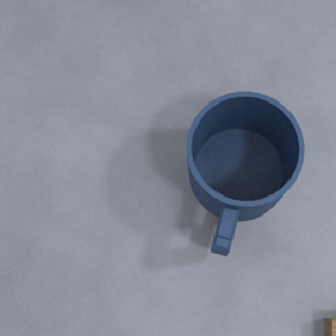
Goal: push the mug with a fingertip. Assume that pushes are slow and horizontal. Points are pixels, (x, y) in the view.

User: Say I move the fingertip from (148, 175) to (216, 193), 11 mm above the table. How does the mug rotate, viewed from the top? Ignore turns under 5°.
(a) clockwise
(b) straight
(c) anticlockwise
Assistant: c
